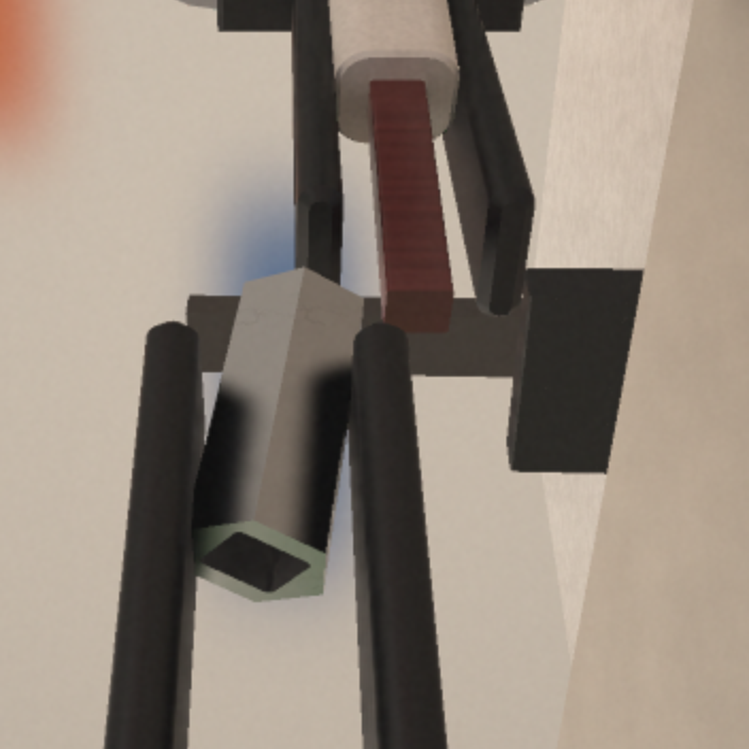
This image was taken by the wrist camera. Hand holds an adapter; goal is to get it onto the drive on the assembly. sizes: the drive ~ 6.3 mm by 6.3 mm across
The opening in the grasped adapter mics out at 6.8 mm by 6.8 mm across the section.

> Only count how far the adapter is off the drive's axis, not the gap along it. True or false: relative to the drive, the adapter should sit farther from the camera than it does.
True

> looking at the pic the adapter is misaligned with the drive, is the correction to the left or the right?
to the right

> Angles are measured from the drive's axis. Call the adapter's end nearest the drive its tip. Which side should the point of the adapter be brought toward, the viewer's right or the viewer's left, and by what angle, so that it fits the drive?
The viewer's left, 9°

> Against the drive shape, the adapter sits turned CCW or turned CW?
CW

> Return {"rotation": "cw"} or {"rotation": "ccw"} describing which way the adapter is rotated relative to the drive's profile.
{"rotation": "cw"}

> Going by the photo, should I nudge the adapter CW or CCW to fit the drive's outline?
Nudge it 30° CCW.
